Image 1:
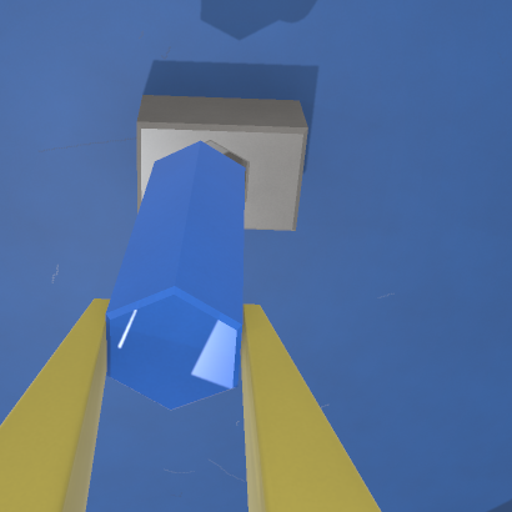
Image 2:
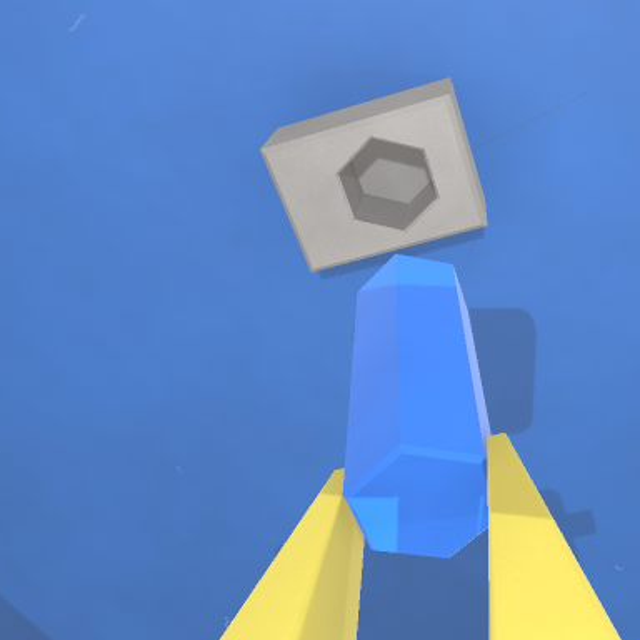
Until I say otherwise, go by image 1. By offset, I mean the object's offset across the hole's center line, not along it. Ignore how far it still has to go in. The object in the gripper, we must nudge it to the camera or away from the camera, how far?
Away from the camera, 23.6 mm.
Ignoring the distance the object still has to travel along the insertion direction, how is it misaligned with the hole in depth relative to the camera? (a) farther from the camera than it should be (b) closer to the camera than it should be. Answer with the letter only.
b
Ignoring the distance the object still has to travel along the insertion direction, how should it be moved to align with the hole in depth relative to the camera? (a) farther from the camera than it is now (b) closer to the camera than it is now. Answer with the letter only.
a
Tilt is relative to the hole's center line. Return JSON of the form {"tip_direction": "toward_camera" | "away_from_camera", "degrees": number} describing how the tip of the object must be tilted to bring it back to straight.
{"tip_direction": "toward_camera", "degrees": 4}
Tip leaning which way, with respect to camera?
Away from the camera.
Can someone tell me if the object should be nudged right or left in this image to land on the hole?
It should be nudged right.
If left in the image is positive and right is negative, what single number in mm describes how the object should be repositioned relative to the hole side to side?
-3.6 mm
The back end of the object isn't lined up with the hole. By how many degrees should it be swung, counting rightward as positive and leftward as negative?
+4°
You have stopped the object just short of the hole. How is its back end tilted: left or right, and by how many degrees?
Left, 4°
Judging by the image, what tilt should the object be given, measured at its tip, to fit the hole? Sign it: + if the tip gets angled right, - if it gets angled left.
-4°
